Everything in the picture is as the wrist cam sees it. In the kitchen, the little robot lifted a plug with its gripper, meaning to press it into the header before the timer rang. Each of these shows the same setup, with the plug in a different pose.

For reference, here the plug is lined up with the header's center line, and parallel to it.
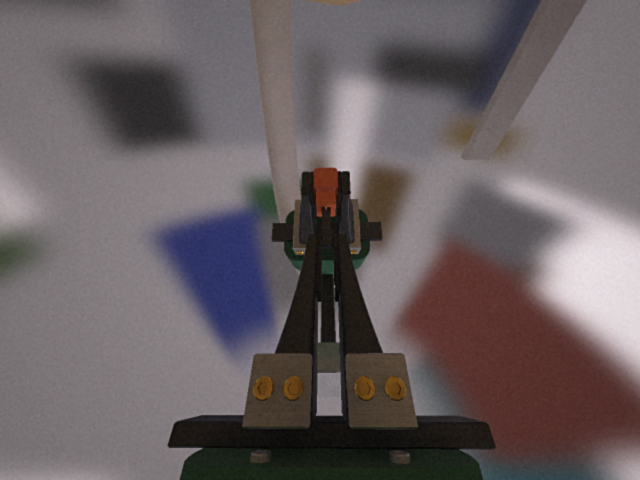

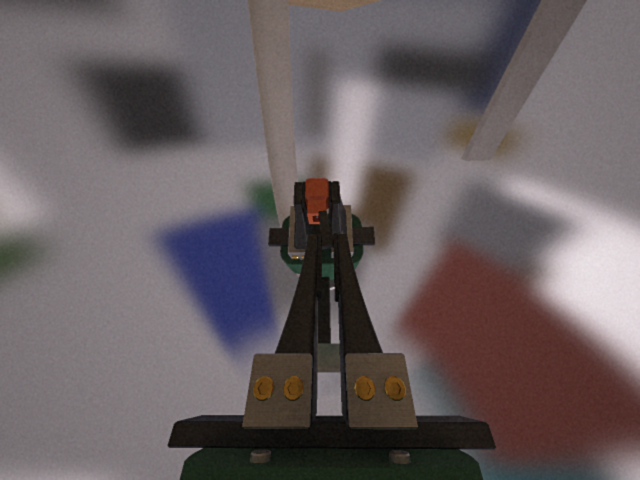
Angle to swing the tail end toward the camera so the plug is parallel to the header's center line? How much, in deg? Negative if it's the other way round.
8.1

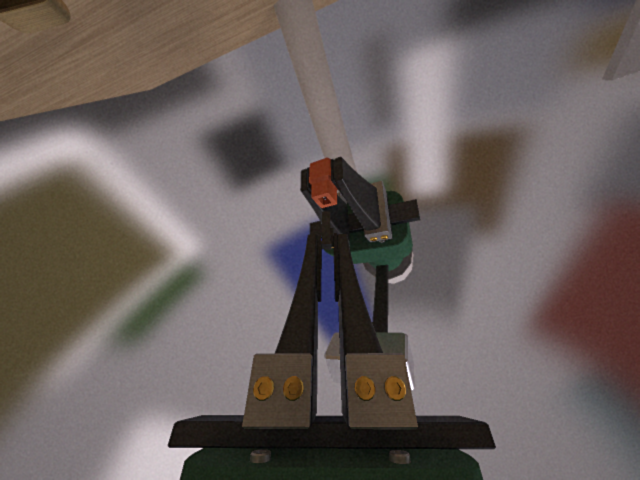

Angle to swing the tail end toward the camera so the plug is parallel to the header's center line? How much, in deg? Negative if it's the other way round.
1.2

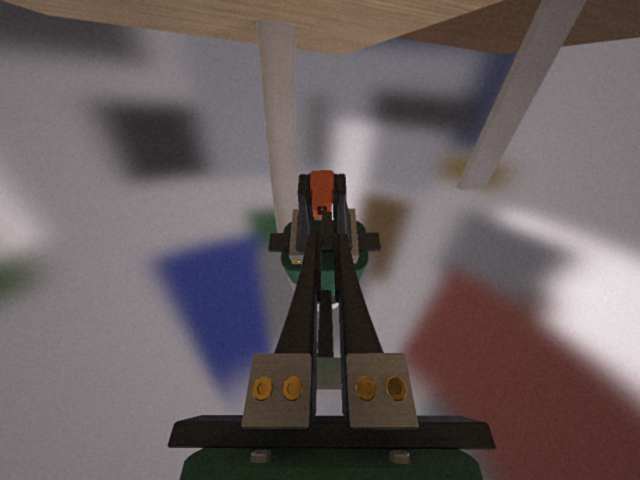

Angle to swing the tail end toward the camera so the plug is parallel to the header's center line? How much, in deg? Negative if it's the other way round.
7.6

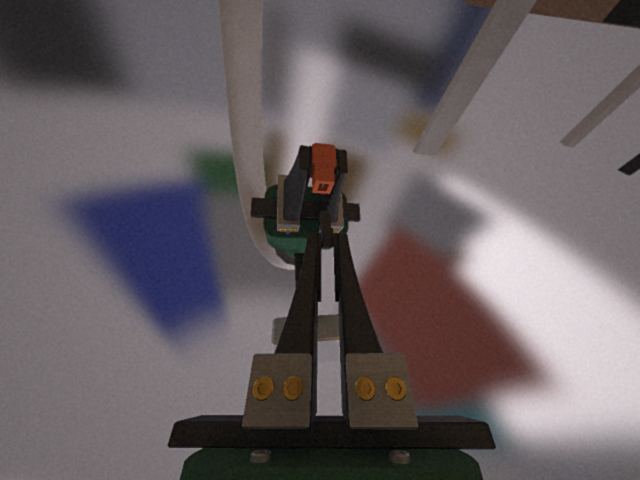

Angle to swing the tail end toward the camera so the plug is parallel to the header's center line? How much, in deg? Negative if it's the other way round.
6.6

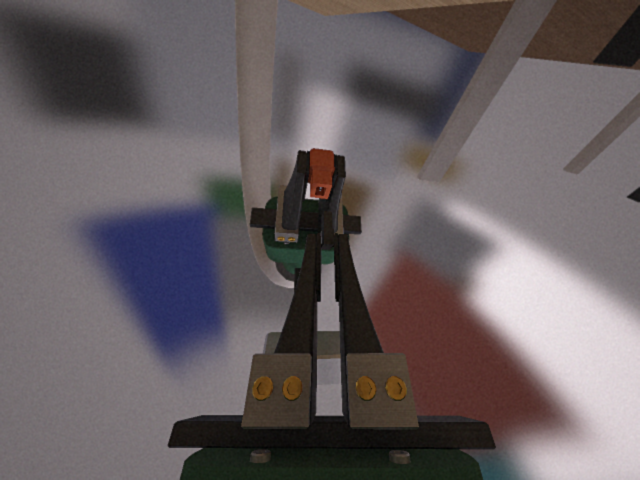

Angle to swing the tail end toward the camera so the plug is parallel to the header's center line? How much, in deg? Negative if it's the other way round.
2.8
